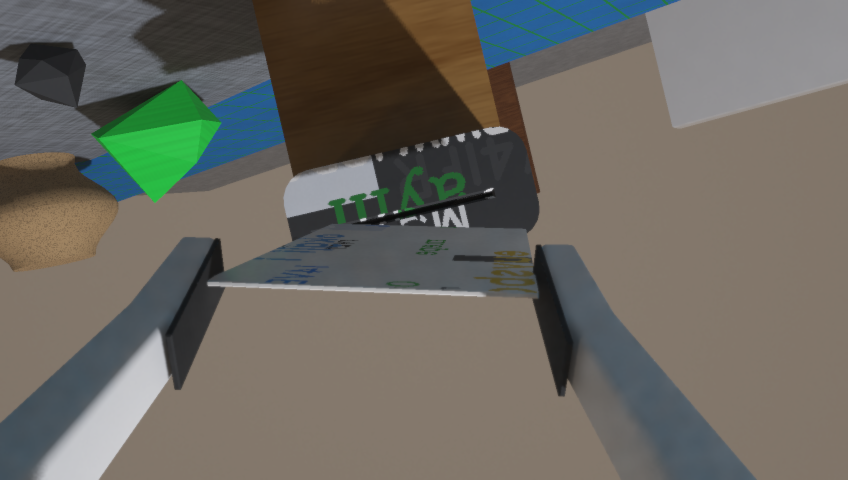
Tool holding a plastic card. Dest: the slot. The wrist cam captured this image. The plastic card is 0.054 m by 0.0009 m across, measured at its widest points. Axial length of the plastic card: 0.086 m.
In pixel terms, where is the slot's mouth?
(403, 214)
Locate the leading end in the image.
(427, 227)
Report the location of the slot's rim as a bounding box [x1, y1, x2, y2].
[314, 191, 491, 237]
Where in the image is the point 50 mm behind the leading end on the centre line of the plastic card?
(400, 255)
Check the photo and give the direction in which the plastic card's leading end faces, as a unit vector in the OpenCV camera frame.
[0.13, -0.13, 0.98]
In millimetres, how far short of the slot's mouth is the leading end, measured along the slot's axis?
Hard to tell when looking along the axis: roughly 10 to 32 mm. A look from the side would help.
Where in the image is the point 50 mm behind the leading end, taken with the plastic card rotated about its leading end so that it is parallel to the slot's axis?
(435, 221)
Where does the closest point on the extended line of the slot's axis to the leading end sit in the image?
(402, 211)
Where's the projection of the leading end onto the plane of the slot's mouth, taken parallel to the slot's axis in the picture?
(426, 229)
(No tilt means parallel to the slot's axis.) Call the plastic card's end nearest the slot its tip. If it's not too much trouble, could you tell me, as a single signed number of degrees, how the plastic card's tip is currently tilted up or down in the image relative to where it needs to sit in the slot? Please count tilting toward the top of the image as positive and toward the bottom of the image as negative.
+8°
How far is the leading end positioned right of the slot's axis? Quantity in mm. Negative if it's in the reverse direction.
6.8
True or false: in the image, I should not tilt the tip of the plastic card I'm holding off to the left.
False
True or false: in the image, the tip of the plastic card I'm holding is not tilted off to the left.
True
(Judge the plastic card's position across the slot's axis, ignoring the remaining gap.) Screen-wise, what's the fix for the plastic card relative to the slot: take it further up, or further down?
Take it further up on the screen.
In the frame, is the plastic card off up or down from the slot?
down
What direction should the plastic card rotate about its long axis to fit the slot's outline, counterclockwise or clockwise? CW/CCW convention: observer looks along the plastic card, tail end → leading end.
counterclockwise
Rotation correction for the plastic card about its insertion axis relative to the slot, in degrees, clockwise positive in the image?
-14
